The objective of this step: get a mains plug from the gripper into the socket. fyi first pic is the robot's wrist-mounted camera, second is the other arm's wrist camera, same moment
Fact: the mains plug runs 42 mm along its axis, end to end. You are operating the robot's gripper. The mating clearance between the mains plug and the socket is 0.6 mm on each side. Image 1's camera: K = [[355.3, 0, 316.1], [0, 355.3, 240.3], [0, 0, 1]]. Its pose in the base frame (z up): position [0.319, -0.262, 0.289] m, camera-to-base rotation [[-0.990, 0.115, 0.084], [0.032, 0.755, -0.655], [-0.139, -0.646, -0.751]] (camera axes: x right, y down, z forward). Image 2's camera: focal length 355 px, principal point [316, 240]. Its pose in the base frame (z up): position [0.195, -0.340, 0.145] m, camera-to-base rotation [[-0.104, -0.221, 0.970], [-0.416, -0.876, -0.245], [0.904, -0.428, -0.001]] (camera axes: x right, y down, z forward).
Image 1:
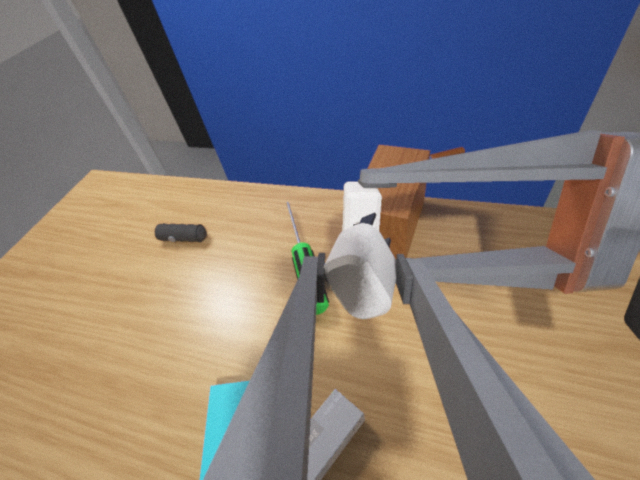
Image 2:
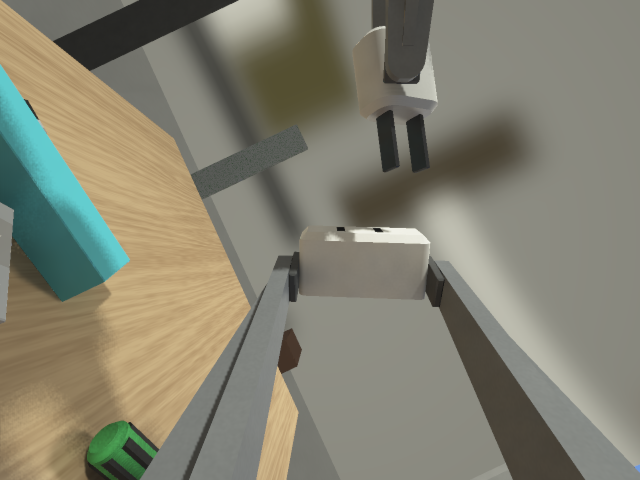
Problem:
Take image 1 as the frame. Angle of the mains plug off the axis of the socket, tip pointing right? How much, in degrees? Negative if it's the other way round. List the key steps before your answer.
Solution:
Tip at [376, 228]
30 mm back along its center line: [362, 270]
If it were straight, that would be at [387, 261]
The difference has a component of 26.6 px left
At about 3.0 px/mm, that's 26.6 / 3.0 = 8.9 mm
Its rear end leans asin(8.9 / 30) = 17° that way, so its tip points right
Final answer: +17
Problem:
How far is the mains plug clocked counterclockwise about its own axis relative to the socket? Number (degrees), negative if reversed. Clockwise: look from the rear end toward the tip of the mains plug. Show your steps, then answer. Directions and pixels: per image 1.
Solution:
Across its tip, its midline runs from [369, 231] to [383, 225]
Matched to the socket, that would run from [368, 227] to [384, 229]
So it's rolled about 32° counterclockwise
Final answer: +32
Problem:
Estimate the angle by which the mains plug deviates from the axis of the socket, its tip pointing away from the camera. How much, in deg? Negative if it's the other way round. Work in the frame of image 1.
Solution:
-4
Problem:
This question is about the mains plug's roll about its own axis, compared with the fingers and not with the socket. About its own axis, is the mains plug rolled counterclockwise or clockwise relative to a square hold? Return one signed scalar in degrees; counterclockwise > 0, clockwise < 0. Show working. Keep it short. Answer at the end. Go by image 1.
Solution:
Across its tip, its midline runs from [369, 231] to [383, 225]
Square in the fingers, that would run from [368, 227] to [384, 229]
So it's rolled about 33° counterclockwise
Final answer: +33
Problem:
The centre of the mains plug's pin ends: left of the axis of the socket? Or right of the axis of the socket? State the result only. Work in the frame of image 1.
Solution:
Right
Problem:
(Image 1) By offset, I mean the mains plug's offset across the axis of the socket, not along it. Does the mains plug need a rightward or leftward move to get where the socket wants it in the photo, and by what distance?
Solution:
Leftward, 8.1 mm
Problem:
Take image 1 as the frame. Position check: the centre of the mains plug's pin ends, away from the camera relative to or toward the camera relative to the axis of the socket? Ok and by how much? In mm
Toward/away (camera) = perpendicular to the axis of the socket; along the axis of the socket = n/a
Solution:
Toward, 11.7 mm
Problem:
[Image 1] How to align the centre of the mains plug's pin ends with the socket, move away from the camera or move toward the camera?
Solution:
Away
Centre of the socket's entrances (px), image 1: [360, 239]
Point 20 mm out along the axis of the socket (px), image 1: [364, 257]
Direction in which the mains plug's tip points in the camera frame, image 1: [0.29, -0.51, 0.81]
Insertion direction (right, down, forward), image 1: [0.03, -0.39, 0.92]
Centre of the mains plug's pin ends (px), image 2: [406, 170]
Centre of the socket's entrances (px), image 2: [359, 229]
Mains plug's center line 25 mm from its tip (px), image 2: [396, 93]
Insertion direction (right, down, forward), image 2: [-0.02, 0.98, 0.22]
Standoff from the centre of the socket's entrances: 20.3 mm
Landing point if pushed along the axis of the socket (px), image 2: [401, 233]
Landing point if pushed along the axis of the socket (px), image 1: [371, 212]
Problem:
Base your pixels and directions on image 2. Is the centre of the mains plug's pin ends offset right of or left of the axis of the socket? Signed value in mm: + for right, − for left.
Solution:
+14.1
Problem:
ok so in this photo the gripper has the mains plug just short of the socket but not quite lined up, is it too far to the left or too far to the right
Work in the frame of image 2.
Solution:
too far to the right
